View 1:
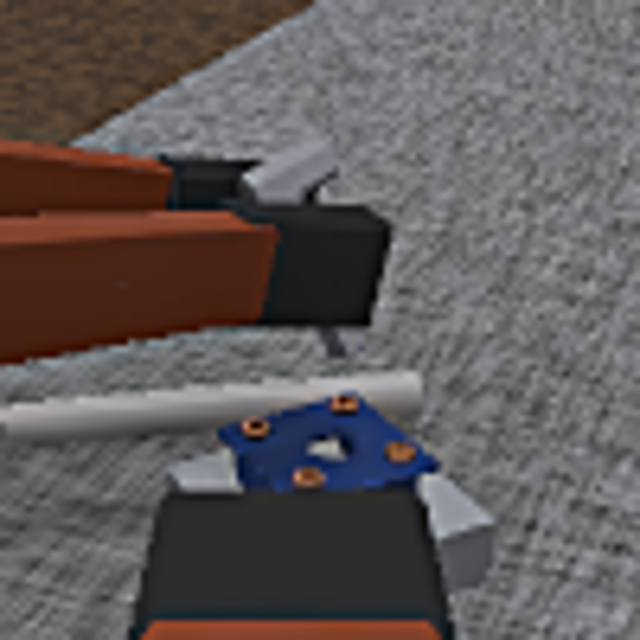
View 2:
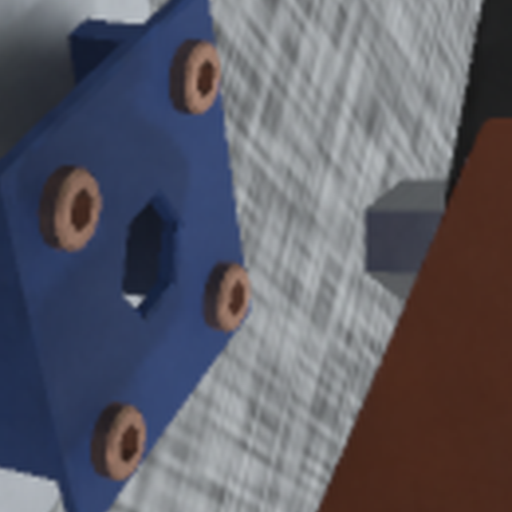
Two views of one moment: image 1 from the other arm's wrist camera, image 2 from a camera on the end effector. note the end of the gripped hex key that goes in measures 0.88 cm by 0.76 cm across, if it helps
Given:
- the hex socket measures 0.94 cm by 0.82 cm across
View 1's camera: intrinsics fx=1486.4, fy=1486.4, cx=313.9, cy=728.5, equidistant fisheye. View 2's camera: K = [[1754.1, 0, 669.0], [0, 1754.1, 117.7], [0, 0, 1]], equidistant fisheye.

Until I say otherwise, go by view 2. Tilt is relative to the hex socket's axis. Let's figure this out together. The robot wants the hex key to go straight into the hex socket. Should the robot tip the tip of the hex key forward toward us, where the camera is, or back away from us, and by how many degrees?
Forward toward us, 25.8 degrees.
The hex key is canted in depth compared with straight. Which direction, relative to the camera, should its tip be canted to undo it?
Toward the camera
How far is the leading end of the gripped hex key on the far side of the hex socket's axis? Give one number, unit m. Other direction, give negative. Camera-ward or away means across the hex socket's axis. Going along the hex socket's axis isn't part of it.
0.0025
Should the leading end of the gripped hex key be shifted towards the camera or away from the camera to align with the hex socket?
towards
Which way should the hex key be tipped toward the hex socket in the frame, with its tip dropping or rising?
rising
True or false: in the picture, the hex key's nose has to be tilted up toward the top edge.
True
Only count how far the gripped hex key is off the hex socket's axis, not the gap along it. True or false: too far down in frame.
False
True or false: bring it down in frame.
True
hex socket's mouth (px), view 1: [332, 445]
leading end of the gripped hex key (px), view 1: [350, 349]
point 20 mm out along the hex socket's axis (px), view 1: [334, 349]
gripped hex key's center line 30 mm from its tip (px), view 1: [280, 203]
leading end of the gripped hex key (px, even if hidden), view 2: [396, 240]
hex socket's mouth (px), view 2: [153, 256]
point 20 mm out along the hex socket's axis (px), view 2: [401, 297]
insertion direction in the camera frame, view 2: [-0.97, -0.12, 0.19]
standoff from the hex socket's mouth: 0.0181 m
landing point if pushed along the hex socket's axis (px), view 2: [175, 206]
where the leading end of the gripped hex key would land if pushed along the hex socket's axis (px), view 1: [348, 435]
